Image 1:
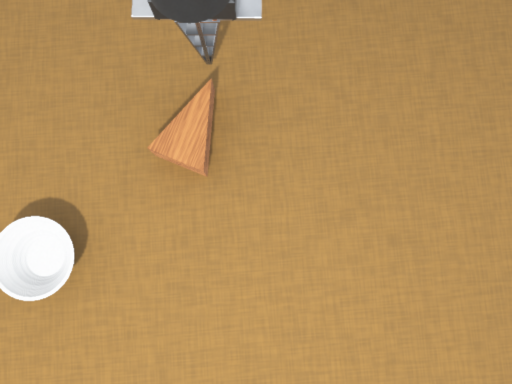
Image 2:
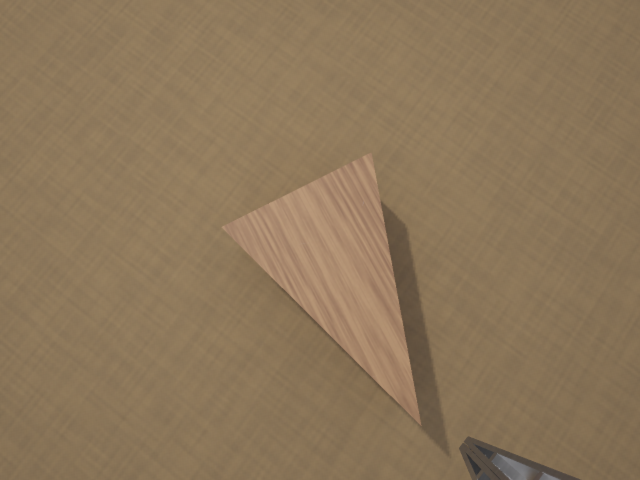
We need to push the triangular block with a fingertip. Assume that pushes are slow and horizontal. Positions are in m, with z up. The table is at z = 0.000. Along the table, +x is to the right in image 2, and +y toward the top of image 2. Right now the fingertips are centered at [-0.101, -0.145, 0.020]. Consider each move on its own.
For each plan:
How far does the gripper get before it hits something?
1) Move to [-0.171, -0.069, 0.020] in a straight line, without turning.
About 0.027 m
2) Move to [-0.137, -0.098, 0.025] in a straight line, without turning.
About 0.031 m
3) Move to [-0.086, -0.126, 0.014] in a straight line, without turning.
All the way
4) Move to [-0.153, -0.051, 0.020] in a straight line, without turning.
About 0.043 m
